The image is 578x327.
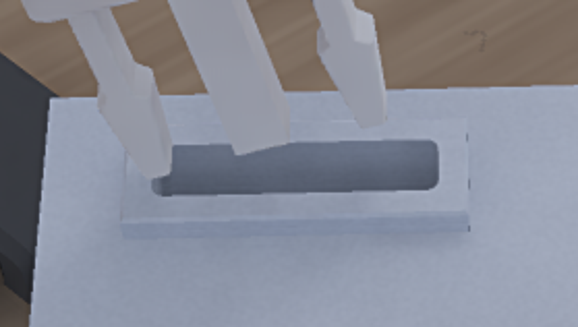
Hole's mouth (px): (294, 167)
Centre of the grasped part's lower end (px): (264, 135)
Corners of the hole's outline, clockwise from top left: (153, 145), (438, 138), (439, 189), (150, 196)
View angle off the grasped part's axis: 52°
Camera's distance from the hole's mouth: 24.8 cm
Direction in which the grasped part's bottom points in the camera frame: [0.27, 0.62, 0.73]
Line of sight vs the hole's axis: 37°
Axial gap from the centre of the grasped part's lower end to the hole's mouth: 6 mm
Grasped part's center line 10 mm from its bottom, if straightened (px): (256, 76)
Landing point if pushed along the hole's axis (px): (269, 168)
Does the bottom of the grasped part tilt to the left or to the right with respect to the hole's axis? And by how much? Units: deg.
12° right
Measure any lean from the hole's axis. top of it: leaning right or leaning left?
left
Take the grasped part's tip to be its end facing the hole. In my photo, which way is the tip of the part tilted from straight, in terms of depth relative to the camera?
Toward the camera
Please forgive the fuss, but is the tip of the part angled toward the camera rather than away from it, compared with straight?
Yes
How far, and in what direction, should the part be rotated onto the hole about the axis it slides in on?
3 degrees clockwise
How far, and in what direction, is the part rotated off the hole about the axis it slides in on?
3 degrees counterclockwise
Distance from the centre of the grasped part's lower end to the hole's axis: 3 mm
